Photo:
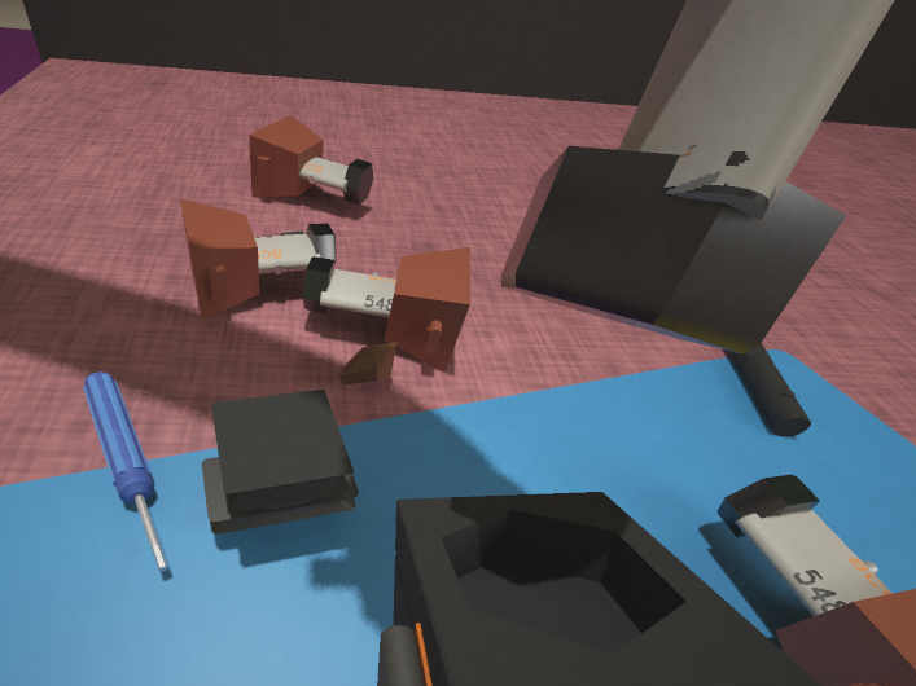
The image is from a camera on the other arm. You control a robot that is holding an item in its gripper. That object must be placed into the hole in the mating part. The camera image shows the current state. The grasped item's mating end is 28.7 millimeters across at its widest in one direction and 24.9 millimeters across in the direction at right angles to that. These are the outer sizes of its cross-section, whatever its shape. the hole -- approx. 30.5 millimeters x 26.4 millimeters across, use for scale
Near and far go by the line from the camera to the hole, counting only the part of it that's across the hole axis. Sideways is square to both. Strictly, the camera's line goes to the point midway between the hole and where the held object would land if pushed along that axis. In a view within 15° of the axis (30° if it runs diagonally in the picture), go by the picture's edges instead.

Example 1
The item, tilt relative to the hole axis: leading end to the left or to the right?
left
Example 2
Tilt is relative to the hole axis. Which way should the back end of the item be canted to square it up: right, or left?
It should be canted left.
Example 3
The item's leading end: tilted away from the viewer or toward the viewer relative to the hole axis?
toward
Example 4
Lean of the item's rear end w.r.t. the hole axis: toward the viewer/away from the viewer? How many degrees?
9.4 degrees away
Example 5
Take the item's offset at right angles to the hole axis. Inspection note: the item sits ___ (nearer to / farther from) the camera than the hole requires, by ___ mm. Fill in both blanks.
Farther from, 7 mm
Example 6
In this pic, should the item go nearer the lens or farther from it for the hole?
Nearer
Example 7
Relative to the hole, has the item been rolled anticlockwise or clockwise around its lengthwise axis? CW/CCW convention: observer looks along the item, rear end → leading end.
clockwise
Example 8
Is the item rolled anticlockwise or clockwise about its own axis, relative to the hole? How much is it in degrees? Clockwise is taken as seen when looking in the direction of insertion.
14.4 degrees clockwise
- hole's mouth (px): [549, 566]
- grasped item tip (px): [605, 315]
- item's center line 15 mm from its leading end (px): [679, 171]
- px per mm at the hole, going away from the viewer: 4.2
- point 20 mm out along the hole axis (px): [578, 430]
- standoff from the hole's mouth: 32 mm
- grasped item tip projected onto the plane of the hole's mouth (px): [557, 541]
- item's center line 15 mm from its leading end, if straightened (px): [637, 166]
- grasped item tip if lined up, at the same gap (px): [600, 324]
